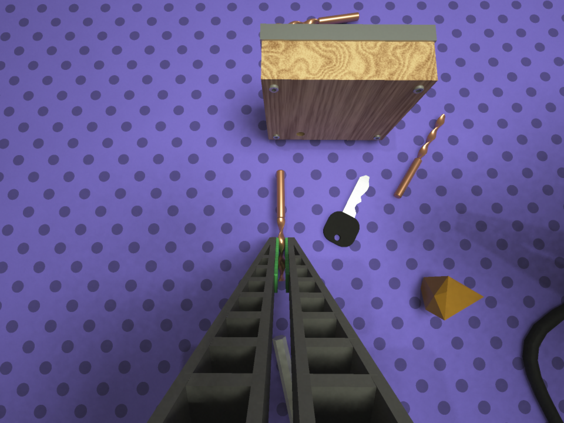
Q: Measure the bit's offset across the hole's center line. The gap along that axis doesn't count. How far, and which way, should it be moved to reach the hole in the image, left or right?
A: 12.8 mm right
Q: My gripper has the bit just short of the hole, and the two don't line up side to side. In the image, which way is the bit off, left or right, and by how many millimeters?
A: Left, 12.8 mm
